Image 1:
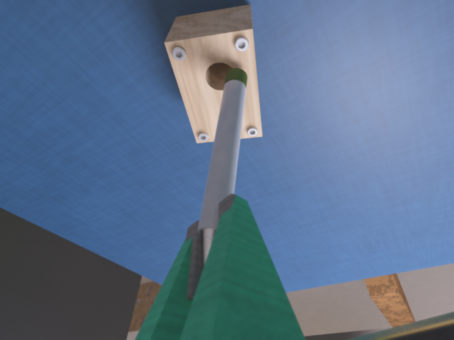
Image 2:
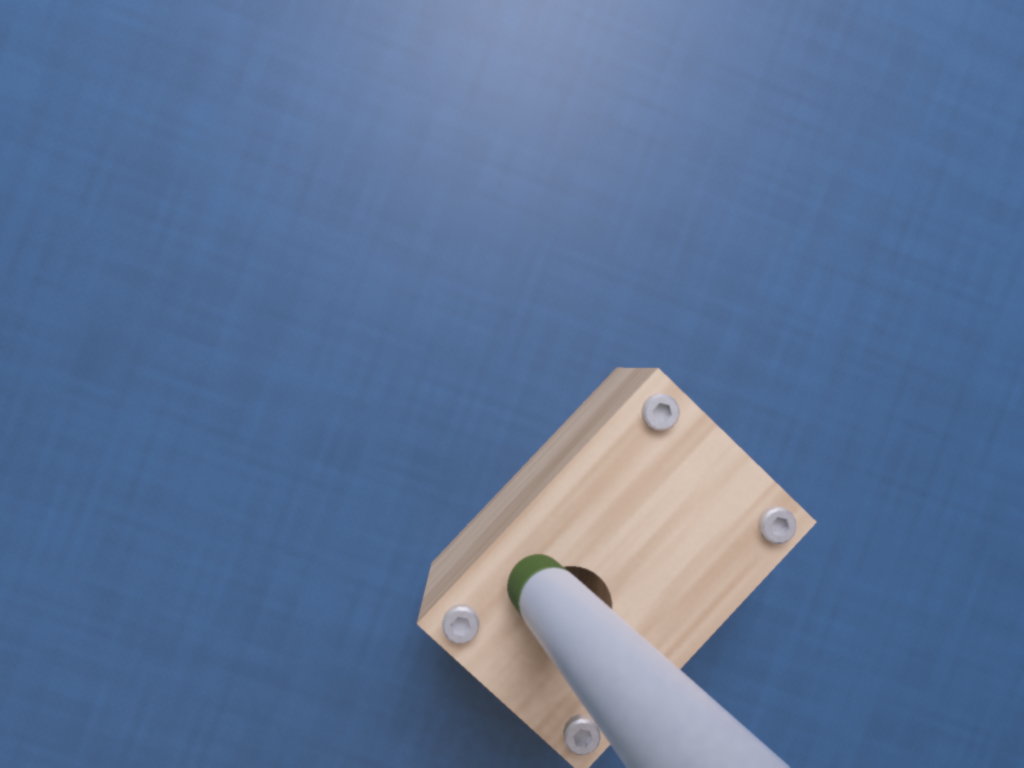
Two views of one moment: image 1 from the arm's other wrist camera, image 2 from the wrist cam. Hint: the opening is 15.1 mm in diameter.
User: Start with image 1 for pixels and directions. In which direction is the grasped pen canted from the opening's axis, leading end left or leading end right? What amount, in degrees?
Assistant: 4° right
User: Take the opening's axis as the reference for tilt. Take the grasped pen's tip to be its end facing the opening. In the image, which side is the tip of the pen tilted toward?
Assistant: Right
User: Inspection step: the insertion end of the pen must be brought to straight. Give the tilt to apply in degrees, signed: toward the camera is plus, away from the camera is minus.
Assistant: -10°
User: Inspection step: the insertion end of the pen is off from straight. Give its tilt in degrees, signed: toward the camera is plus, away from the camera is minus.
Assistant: 10°
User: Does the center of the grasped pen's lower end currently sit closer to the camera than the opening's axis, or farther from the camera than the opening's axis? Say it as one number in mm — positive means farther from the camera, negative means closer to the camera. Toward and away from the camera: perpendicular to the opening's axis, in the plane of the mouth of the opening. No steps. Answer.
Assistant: -2.4
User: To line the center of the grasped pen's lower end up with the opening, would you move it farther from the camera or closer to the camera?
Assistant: Farther
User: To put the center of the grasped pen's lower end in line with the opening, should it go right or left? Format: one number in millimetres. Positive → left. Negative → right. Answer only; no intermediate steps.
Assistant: 8.2
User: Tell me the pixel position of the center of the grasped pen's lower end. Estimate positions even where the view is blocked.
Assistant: (236, 75)
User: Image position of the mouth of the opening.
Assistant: (220, 77)
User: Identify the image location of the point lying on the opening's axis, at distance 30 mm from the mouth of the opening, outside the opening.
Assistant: (216, 112)
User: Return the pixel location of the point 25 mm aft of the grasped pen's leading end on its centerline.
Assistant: (231, 112)
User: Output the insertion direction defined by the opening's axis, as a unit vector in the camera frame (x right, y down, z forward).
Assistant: [0.03, -0.73, 0.68]
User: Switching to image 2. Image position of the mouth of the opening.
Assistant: (570, 607)
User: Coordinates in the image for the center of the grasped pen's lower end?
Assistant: (535, 582)
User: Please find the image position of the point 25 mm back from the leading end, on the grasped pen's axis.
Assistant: (585, 639)
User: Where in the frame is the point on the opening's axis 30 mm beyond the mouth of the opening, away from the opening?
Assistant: (604, 698)
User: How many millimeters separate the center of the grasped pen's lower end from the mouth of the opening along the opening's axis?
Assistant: 2.3 mm
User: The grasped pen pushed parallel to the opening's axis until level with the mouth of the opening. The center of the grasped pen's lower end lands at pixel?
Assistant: (533, 578)
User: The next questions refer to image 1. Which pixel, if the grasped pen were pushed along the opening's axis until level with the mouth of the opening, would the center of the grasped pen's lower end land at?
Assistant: (236, 73)
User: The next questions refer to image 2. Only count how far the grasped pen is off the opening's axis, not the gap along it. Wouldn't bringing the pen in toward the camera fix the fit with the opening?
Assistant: No
